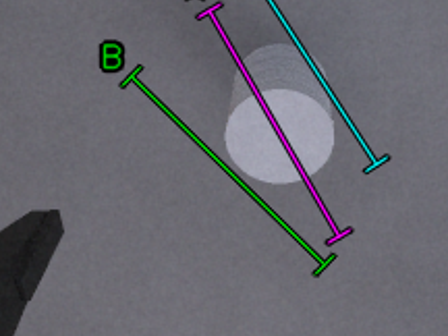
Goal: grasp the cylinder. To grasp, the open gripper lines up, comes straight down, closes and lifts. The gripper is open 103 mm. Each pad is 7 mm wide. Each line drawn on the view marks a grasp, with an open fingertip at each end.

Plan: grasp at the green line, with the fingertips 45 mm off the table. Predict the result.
The fingers miss it, and close on air.
